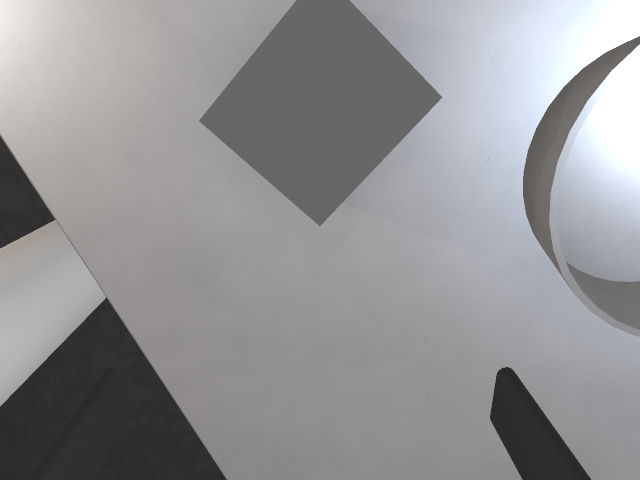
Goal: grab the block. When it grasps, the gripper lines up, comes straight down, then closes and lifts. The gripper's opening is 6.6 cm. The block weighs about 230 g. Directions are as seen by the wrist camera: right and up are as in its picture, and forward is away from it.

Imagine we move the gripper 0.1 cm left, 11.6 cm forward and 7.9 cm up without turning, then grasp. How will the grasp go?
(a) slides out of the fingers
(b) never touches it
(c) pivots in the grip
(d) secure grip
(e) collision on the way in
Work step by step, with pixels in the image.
Open fingertips: [237, 121] and [390, 123]
Their height above the table: 3.7 cm
Way in: a finger hits the block at [398, 140].
Answer: e

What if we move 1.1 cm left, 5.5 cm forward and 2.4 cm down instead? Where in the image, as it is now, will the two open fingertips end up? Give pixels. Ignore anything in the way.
[165, 415] and [386, 414]

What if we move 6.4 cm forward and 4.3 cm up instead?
[210, 191] and [417, 193]

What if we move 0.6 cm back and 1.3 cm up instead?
[107, 329] and [507, 329]

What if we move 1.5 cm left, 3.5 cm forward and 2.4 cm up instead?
[124, 255] and [383, 256]

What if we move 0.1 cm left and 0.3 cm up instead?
[118, 379] and [486, 378]
